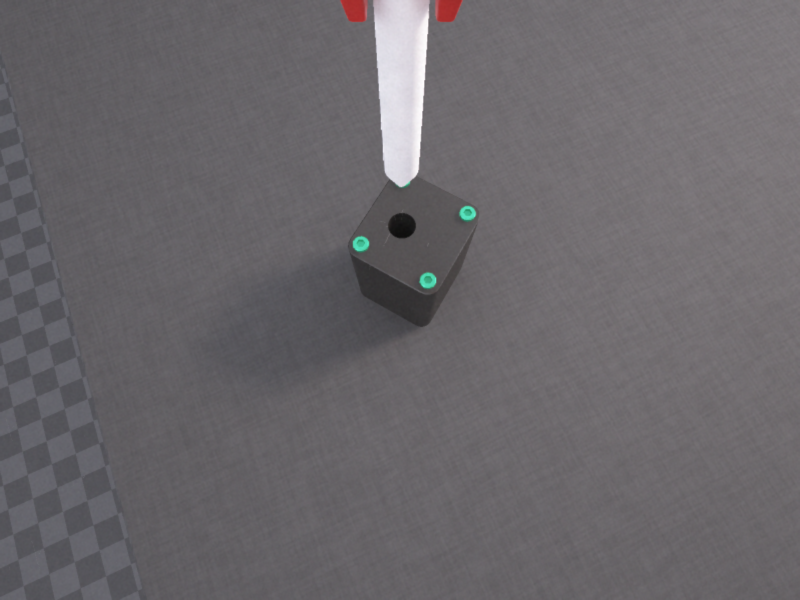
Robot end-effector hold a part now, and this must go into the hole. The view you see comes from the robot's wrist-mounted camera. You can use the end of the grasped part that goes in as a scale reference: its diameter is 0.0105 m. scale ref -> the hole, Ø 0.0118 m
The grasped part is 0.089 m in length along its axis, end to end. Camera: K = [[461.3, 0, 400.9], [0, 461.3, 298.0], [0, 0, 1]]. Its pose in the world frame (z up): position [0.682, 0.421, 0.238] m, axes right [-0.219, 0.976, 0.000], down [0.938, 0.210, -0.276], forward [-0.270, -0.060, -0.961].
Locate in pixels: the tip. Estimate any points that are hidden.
(401, 183)
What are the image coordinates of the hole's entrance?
(402, 225)
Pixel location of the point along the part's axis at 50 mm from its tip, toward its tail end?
(401, 66)
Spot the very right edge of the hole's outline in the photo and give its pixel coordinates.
(416, 225)
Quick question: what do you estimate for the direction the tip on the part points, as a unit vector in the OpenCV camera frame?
[0.00, 0.28, 0.96]
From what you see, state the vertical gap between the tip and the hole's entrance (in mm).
44 mm
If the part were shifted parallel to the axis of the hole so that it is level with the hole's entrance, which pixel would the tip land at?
(401, 237)
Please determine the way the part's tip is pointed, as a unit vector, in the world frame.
[0.00, 0.00, -1.00]
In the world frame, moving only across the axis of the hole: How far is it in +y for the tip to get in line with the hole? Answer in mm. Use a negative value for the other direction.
-1
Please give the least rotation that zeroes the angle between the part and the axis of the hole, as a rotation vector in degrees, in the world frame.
[0, 0, 0]
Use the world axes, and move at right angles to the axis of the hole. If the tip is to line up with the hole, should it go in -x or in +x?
-x
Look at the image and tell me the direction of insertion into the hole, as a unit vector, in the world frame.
[0.00, 0.00, -1.00]
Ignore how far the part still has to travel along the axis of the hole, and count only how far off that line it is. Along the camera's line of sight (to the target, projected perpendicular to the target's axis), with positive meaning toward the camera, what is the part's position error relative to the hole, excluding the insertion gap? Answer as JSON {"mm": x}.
{"mm": 5}
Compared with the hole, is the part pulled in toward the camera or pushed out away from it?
Pulled in
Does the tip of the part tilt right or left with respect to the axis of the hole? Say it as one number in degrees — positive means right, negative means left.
0
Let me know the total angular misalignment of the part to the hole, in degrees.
0 degrees
